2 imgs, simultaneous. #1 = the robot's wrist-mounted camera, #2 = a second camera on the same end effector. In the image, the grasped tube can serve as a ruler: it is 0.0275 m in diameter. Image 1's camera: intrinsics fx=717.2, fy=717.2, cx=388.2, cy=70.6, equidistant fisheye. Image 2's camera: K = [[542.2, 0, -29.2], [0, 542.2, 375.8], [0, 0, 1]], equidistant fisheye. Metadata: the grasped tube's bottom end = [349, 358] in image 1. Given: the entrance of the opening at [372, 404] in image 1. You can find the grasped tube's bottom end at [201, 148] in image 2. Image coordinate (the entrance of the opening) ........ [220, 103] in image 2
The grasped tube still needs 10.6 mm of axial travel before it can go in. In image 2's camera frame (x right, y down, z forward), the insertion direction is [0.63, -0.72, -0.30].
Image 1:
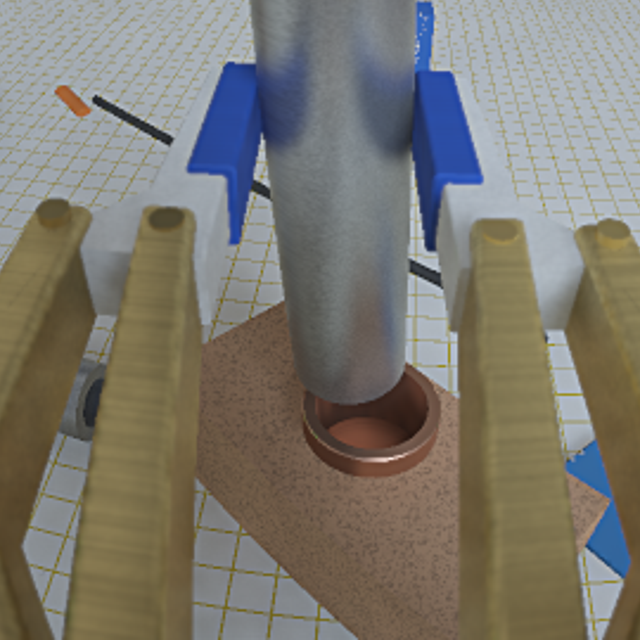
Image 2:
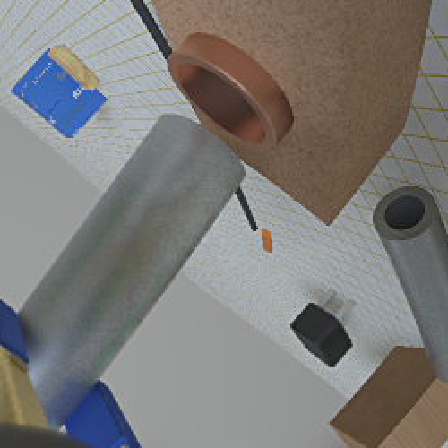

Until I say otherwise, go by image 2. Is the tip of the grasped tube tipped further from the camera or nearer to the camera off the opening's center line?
further
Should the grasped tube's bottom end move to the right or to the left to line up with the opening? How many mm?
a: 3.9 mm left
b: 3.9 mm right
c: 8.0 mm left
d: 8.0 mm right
a
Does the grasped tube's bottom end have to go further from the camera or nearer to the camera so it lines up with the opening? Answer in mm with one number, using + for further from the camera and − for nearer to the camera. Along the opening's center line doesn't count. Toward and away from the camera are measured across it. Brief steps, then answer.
Image 2: tip at [201, 148], opening at [220, 103]
Image 1: tip at [349, 358], opening at [372, 404]
Let g be the gap along the axis, d the offset away from image 2's camera, and s the offset to the right in image 2
s ≈ 3.9 mm
In image 2 it looks 12.7 mm out along the axis: 0.93 g + 0.36 d - 0.01 s = 12.7
In image 1 it looks 11.0 mm out along the axis: 0.62 g + 0.73 d - 0.29 s = 11.0
Solving: g = 10.8 mm, d = 7.4 mm
Final answer: -7.4
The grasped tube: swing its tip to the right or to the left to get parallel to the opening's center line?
right
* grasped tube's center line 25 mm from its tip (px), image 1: [345, 293]
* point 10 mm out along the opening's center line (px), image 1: [374, 379]
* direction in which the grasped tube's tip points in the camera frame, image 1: [0.00, 0.86, 0.51]
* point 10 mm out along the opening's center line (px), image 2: [197, 130]
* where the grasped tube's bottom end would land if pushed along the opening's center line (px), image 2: [225, 121]
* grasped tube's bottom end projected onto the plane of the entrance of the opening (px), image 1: [348, 385]
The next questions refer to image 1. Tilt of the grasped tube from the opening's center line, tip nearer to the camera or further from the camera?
further
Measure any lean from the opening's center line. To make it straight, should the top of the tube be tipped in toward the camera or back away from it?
It should be tipped 6 degrees back away from the camera.
